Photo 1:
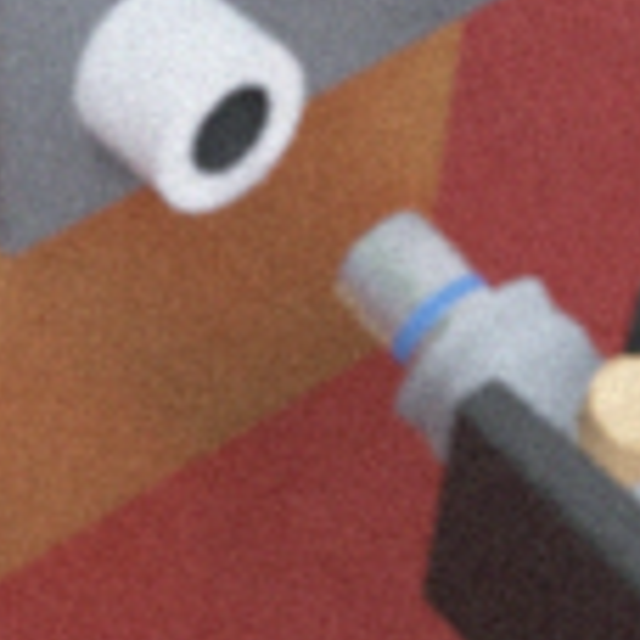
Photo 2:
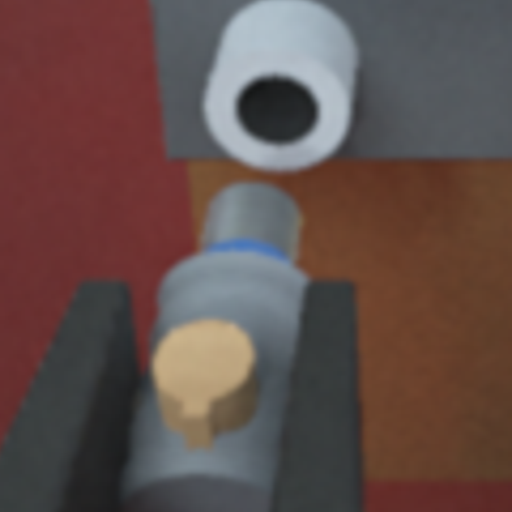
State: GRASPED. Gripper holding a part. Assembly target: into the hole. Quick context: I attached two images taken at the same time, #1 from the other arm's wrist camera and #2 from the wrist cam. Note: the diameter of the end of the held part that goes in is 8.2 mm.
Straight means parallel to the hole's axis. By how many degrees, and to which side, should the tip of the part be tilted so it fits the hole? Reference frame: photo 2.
2° to the right

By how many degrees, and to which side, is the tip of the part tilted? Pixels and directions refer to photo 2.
2° to the left

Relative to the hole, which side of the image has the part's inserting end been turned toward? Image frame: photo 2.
Left

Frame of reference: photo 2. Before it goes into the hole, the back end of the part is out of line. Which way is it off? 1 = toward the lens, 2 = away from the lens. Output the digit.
2

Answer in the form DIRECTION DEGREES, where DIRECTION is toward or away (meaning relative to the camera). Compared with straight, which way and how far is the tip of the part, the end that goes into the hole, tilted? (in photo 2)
toward 10
